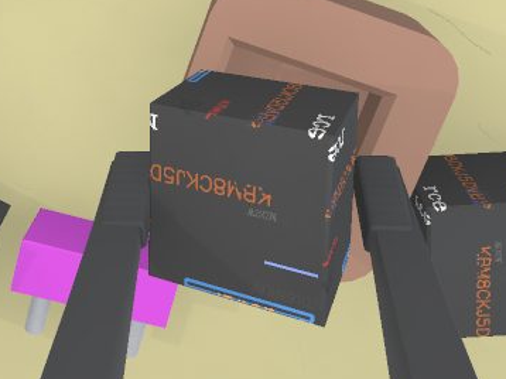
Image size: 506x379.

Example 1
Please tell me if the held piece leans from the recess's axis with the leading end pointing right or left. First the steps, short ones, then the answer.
Leading end at (274, 157)
20 mm back along its center line: (237, 206)
If it were straight, that would be at (281, 217)
The difference has a component of 42.5 px left
At about 6.05 px/mm, that's 42.5 / 6.05 = 7.0 mm
Its tail end leans asin(7.0 / 20) = 20° that way, so its leading end points right
So: Right
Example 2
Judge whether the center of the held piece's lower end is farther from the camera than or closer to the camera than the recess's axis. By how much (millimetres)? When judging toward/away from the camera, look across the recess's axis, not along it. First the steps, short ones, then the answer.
Leading end at (274, 157), recess at (281, 145)
Gap along the axis ≈ 8.0 mm
Pushed straight in, it lands at (272, 138)
Its miss has a component of 7.9 px closer to the camera
Scale that way ≈ 4.42 px/mm
Offset = 7.9 / 4.42 = 1.8 mm
So: 1.8 mm closer
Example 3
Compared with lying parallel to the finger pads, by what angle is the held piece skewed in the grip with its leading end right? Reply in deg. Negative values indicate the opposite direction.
21
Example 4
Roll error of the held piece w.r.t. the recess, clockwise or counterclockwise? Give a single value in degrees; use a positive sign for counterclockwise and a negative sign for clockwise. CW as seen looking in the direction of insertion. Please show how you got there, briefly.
Across its leading end, its midline runs from (204, 143) to (351, 172)
Matched to the recess, that would run from (208, 121) to (345, 195)
So it's rolled about 19° counterclockwise
So: 19
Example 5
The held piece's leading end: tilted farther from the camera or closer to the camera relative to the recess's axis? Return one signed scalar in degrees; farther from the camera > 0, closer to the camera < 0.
6
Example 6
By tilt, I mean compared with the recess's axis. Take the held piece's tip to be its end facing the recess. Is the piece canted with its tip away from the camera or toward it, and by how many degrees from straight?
Tip away from the camera, 6°
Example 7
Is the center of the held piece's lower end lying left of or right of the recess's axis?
Left
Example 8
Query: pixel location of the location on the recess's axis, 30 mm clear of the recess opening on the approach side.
(294, 233)
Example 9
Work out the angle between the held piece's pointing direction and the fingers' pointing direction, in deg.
33
